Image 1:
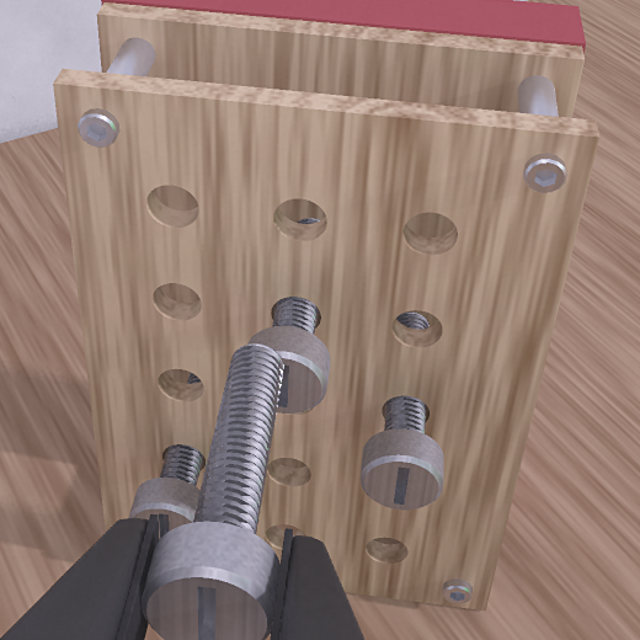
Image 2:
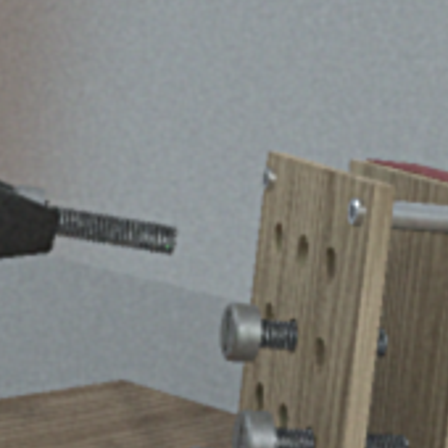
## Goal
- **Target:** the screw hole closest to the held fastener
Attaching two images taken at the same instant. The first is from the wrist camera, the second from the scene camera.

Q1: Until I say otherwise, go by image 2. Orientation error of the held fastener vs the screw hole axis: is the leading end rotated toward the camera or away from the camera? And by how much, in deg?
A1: Away, 2.1°

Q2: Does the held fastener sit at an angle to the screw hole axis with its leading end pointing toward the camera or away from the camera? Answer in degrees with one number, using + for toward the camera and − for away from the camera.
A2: -2.1

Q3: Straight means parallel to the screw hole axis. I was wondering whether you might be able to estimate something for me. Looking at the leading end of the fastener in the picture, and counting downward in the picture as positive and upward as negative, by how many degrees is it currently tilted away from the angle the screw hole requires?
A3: +4.4°

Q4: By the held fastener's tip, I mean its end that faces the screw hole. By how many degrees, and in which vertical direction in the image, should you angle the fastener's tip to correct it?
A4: 4.4° up

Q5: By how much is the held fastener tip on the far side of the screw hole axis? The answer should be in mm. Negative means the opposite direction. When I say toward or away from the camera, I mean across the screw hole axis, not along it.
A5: 1

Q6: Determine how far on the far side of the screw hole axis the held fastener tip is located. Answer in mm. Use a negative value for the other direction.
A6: 1

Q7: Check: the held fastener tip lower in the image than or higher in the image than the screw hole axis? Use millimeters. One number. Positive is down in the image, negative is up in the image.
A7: 0
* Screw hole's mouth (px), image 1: [300, 220]
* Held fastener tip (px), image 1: [257, 362]
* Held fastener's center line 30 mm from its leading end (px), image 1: [210, 597]
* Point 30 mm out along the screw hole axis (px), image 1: [264, 392]
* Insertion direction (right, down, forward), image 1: [0.12, -0.57, 0.81]
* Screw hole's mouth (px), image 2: [302, 251]
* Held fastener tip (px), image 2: [173, 240]
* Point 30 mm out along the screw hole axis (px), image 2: [152, 239]
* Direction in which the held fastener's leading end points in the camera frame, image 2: [0.96, 0.18, 0.22]
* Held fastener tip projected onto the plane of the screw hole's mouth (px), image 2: [299, 251]
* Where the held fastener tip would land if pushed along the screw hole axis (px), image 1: [289, 220]

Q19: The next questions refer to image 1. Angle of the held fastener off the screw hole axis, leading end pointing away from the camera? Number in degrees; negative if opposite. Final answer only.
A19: 4.8

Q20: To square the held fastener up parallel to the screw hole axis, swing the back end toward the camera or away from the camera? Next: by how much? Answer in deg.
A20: Away, 4.8°
